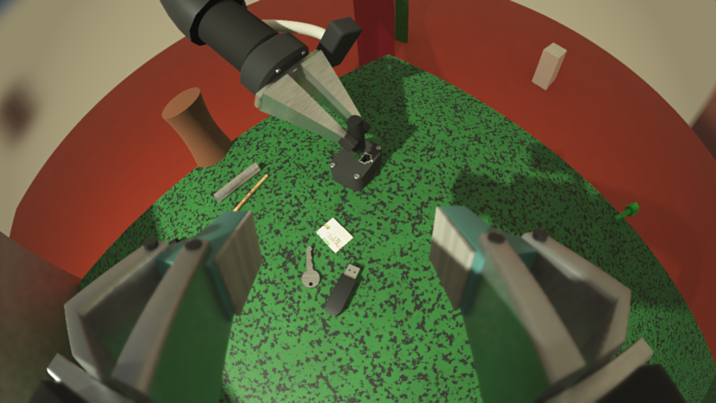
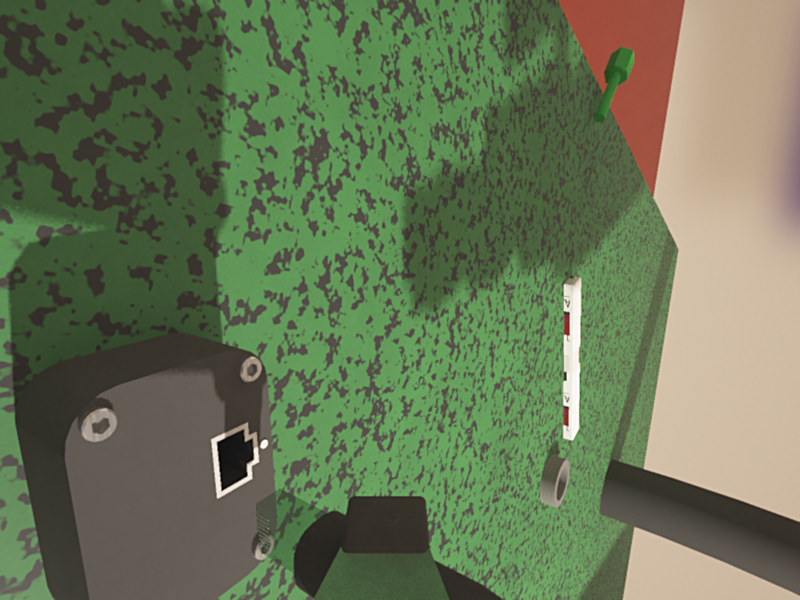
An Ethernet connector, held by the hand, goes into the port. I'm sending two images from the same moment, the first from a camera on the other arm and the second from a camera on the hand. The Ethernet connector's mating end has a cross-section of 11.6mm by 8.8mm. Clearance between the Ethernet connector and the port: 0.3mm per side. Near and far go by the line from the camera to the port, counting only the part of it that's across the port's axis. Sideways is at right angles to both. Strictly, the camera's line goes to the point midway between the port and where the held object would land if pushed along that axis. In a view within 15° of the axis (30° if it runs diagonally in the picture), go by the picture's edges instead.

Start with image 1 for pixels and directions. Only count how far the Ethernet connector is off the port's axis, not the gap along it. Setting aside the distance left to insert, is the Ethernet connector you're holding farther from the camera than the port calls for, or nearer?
Nearer
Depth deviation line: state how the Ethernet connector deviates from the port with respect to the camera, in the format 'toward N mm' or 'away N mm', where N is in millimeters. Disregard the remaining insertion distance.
toward 8.3 mm
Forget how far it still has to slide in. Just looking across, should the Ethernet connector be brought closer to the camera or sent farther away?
farther away
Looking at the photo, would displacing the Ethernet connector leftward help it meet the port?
No
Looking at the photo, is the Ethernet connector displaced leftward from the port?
Yes
